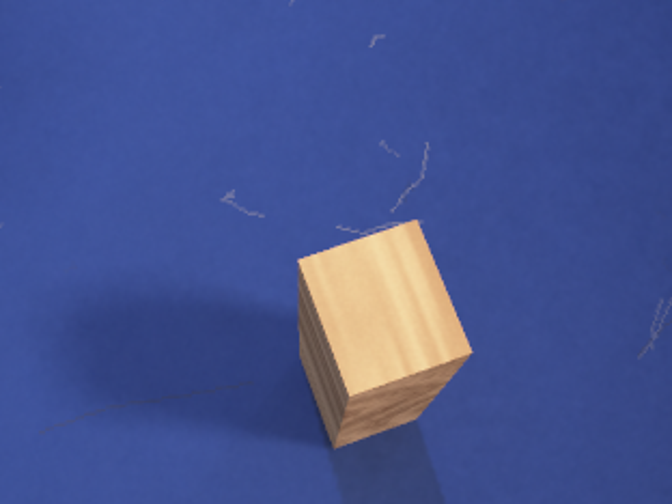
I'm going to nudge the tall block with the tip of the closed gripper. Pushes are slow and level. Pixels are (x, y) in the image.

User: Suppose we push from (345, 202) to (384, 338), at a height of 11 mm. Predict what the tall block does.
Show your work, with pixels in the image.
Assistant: In the image, it goes mostly down.
The center of mass is at (368, 354). Projected to the push's height, it's at (360, 378).
The push's line passes right of the center of mass.
Pushing down, right of the center of mass, turns it clockwise.
Answer: It slides, and turns clockwise by about 25° (seen from above).
